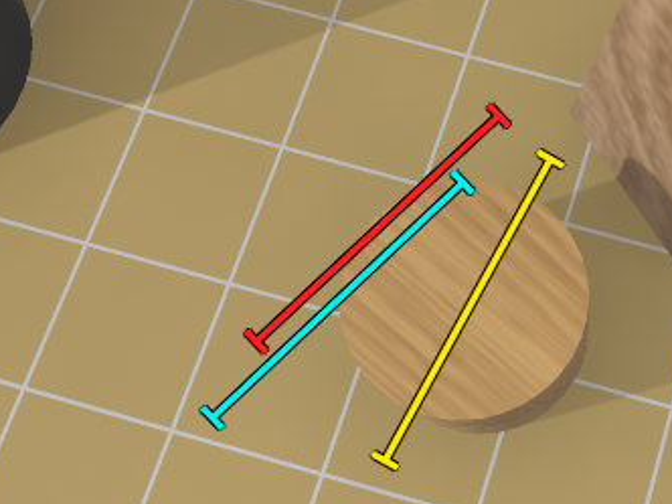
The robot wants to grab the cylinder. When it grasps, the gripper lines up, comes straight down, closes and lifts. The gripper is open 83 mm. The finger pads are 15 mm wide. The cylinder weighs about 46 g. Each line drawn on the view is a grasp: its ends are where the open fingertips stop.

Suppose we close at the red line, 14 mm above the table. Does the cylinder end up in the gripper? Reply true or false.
false
